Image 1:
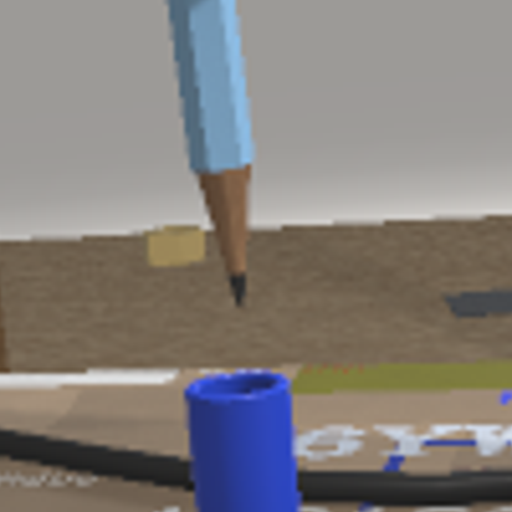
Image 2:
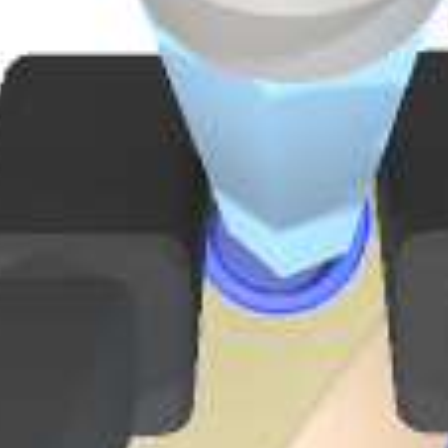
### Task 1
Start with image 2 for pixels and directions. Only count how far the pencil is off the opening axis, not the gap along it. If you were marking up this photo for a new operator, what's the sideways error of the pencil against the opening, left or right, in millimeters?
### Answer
Right, 0.9 mm
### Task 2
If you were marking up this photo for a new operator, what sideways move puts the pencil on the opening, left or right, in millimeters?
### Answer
Left, 0.9 mm
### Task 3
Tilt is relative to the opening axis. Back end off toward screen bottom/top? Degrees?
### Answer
Toward screen top, 2.9°
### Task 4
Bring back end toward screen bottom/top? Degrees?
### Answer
Toward screen bottom, 2.9°
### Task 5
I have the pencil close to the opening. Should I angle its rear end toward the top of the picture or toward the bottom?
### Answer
Bottom
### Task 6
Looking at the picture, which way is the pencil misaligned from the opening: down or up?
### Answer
Down
